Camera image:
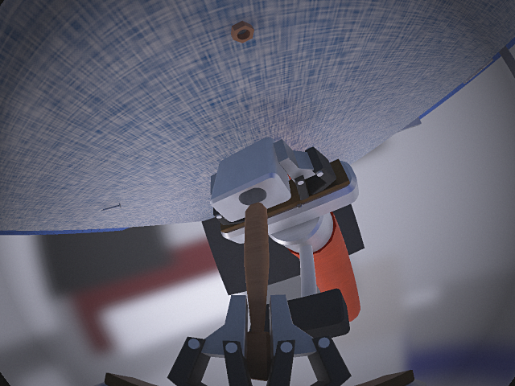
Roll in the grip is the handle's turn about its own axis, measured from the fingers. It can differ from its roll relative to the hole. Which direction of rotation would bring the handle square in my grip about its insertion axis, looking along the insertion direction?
Clockwise

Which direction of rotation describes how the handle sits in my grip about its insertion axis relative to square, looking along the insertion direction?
Counterclockwise

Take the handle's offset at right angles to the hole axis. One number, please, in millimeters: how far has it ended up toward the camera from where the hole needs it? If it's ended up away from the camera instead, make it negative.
-5.2 mm

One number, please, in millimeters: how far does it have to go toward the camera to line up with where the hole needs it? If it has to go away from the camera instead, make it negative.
+5.2 mm

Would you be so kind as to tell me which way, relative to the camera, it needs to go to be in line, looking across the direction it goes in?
Toward the camera

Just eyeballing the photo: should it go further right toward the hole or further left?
It should go further left.

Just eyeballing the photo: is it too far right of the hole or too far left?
It's too far right.

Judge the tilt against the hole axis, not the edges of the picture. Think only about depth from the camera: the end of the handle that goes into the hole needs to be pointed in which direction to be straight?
Away from the camera

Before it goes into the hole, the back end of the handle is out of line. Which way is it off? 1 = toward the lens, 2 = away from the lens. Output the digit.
2
